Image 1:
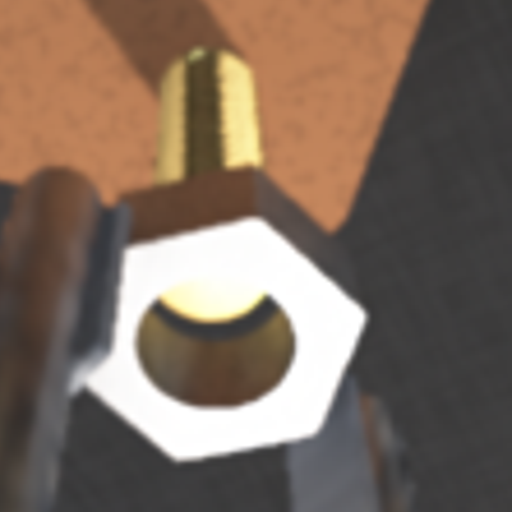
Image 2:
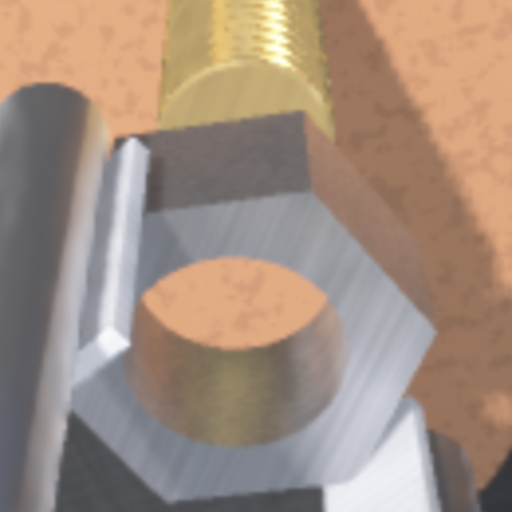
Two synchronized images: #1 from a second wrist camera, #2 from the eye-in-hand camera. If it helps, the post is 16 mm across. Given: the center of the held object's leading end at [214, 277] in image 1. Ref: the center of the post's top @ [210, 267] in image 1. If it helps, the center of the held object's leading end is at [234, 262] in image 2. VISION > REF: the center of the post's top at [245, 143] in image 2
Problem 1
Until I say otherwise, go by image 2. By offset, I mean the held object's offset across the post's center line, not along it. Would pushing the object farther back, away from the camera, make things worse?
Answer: Yes

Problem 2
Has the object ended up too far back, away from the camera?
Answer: Yes

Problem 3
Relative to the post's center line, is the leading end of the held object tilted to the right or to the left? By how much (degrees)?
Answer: 0.0°
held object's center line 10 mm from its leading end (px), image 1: [215, 326]
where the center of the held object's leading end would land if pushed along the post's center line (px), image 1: [214, 229]
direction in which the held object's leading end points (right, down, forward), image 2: [0.08, -0.48, 0.88]
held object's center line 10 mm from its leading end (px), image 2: [234, 329]
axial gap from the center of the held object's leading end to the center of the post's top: 11 mm
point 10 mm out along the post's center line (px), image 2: [246, 198]
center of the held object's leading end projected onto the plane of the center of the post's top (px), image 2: [233, 195]
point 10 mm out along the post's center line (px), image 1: [210, 310]
